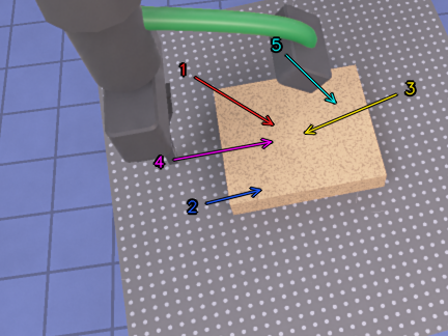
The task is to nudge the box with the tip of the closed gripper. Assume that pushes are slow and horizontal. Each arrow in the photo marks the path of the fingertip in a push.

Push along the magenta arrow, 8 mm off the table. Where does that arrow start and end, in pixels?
From (173, 159) to (270, 141)

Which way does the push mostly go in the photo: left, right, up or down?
right

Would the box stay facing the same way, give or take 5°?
Yes
